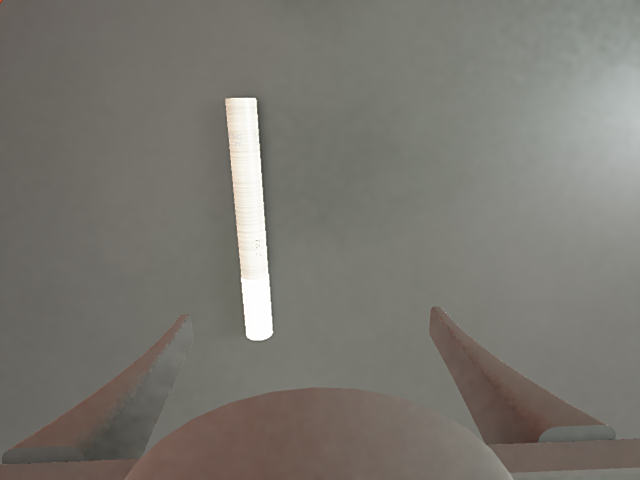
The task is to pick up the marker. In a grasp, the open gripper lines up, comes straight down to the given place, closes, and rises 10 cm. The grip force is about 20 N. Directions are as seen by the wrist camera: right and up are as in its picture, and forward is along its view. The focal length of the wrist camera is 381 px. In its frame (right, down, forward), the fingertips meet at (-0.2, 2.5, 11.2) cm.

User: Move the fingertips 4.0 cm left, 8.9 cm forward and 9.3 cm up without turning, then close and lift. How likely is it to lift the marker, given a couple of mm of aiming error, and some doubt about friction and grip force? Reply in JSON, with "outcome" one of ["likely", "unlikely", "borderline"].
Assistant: {"outcome": "likely"}

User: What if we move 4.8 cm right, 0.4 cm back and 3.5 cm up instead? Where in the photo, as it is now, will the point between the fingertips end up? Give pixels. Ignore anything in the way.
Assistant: (479, 205)

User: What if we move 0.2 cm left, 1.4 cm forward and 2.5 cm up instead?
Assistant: (307, 239)

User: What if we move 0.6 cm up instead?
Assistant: (312, 303)
